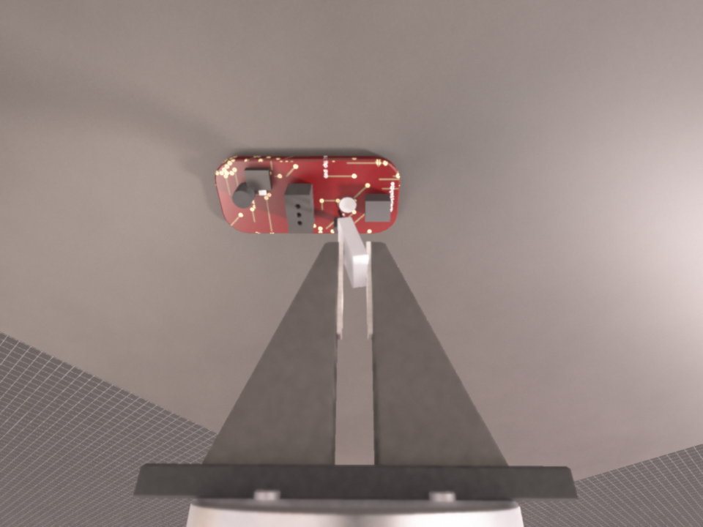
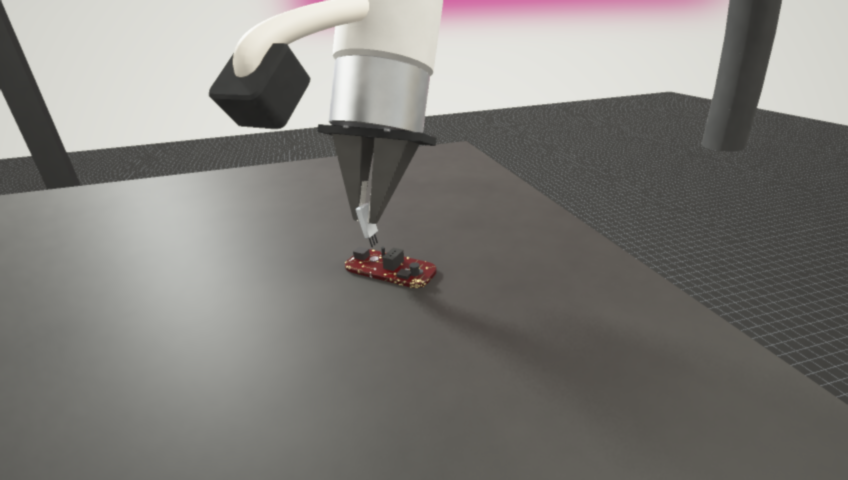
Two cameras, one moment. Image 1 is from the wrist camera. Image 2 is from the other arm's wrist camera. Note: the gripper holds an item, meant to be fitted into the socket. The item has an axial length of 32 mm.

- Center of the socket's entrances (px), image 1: (298, 215)
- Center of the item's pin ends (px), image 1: (339, 219)
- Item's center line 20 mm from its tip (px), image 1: (351, 249)
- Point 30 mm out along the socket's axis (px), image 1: (286, 263)
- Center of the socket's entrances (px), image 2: (392, 253)
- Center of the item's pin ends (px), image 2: (374, 245)
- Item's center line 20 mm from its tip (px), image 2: (367, 221)
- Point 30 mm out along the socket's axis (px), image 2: (389, 216)
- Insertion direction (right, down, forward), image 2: [0.04, 0.89, 0.46]
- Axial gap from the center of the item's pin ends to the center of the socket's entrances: 4.1 mm
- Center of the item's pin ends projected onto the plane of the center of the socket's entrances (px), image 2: (375, 249)
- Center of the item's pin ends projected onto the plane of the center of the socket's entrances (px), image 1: (340, 214)
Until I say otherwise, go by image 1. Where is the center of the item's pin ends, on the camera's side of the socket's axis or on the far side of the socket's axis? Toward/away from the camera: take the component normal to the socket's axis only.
Camera's side
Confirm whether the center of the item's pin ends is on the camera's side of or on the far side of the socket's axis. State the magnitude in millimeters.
3.4 mm to the camera's side
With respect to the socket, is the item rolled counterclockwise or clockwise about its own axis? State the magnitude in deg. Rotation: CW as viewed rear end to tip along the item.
0 deg
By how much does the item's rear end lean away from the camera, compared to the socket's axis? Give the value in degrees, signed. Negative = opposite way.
-3
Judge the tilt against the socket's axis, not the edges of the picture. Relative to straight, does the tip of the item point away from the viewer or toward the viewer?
away
